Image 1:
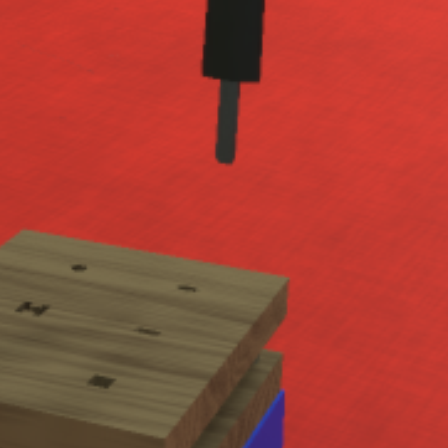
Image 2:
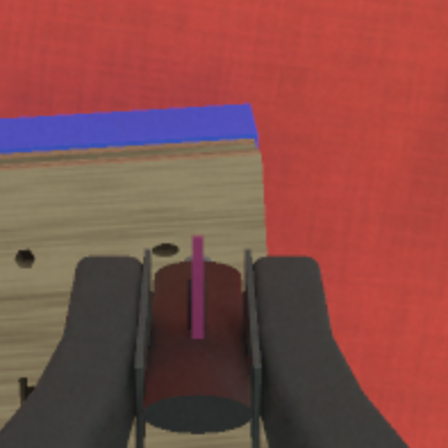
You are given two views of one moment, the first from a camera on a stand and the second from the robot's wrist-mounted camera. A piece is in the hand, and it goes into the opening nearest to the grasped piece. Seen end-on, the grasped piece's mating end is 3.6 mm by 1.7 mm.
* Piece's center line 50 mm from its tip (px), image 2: (197, 325)
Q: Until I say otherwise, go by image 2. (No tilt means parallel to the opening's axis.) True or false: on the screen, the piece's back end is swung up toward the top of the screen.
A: True
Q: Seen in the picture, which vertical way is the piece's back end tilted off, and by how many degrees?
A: Up, 3°
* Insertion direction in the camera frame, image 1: [-0.05, 0.96, 0.27]
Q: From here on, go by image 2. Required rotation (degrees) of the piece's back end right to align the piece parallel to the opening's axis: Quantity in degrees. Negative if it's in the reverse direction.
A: 1
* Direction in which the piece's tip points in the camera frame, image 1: [-0.06, 0.98, 0.21]
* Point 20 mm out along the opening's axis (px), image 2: (165, 277)
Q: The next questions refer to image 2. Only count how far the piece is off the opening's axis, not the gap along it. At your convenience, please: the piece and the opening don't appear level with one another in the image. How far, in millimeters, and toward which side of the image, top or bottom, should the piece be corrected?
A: Toward the bottom, 2.8 mm
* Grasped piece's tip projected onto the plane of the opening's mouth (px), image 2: (195, 231)
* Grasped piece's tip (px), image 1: (224, 162)
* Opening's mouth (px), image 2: (165, 250)
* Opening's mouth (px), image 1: (187, 288)
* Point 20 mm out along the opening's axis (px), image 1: (194, 179)
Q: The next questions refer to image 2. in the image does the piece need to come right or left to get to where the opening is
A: left
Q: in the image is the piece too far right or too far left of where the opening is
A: too far right
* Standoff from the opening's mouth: 22.9 mm
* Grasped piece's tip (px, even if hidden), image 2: (197, 260)
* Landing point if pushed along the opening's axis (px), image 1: (216, 288)
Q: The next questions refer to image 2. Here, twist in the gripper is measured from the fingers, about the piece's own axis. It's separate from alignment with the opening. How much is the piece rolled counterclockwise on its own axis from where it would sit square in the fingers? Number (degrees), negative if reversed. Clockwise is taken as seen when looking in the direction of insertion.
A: 0
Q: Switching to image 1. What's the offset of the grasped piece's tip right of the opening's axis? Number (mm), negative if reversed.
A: 5.0
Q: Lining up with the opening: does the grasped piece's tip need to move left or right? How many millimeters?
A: Left, 5.0 mm
